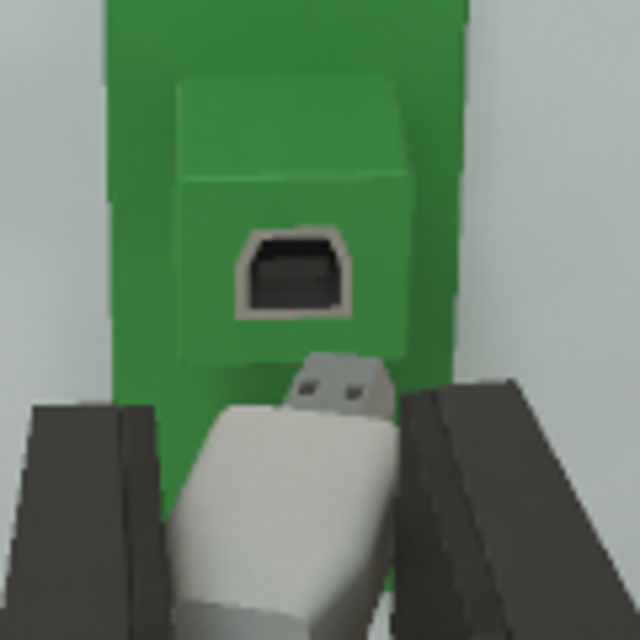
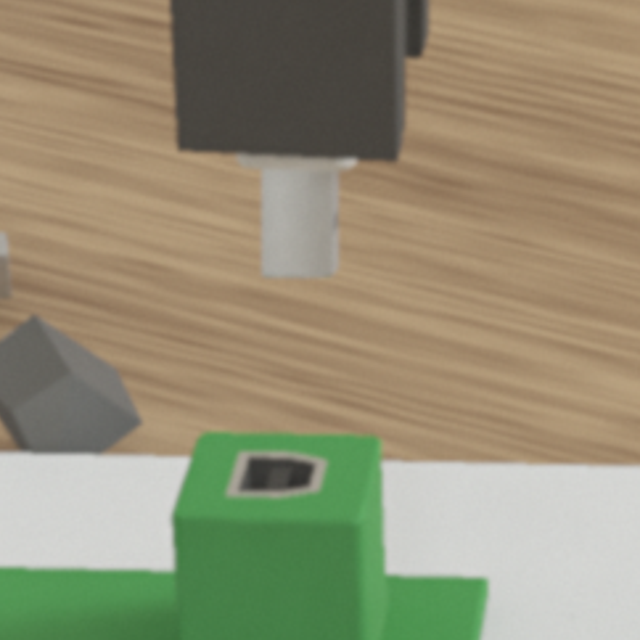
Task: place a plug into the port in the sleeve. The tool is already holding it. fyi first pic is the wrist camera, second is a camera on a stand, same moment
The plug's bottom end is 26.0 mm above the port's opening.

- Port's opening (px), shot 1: [294, 273]
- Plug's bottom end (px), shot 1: [345, 389]
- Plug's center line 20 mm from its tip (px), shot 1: [287, 532]
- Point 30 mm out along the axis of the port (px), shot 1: [310, 458]
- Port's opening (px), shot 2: [278, 474]
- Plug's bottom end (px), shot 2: [301, 272]
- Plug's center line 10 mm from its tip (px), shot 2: [301, 180]
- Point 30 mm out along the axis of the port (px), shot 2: [266, 227]
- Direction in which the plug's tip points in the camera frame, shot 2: [-0.03, 0.98, 0.19]
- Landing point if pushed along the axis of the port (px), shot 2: [311, 487]
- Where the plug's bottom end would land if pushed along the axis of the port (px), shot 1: [326, 236]
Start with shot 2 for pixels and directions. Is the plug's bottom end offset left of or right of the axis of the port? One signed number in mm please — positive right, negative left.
4
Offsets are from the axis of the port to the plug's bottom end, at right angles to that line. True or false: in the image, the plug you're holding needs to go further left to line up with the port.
True
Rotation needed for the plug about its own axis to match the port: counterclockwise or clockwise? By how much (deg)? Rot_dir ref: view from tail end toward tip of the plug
0 deg
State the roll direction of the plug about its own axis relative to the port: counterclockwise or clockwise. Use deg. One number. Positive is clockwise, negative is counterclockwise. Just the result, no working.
0
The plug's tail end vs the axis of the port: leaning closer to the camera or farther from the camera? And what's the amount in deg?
15 deg farther
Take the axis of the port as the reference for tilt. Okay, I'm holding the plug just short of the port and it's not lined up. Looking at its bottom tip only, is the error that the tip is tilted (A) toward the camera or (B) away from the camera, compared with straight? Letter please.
A
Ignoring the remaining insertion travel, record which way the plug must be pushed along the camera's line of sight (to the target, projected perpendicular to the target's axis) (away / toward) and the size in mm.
Away, 3 mm
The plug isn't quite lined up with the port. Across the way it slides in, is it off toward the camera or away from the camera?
toward
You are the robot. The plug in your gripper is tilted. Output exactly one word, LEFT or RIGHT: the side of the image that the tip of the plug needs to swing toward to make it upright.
RIGHT
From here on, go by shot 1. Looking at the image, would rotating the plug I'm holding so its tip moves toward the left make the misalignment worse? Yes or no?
No
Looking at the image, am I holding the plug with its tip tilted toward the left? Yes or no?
No
